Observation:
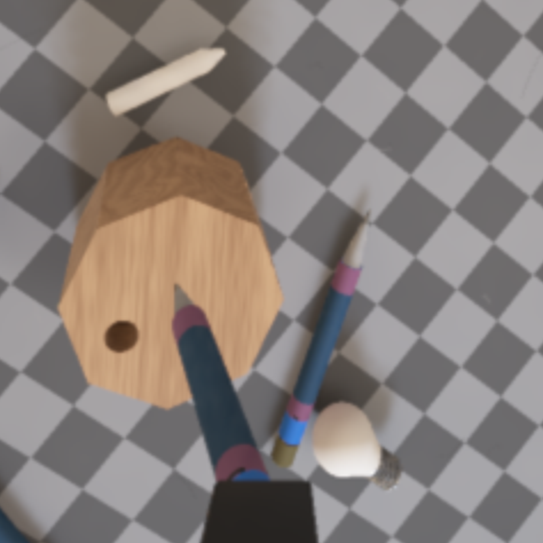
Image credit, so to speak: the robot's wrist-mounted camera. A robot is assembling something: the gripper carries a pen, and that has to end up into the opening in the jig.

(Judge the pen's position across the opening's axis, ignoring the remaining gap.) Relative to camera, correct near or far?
Far
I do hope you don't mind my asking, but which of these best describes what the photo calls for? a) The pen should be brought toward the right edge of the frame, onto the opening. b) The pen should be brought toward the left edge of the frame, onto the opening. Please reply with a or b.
b
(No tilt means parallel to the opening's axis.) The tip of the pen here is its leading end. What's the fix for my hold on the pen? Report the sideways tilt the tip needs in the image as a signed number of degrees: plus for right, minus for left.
7.1°
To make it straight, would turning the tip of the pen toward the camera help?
Yes
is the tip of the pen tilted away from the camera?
yes
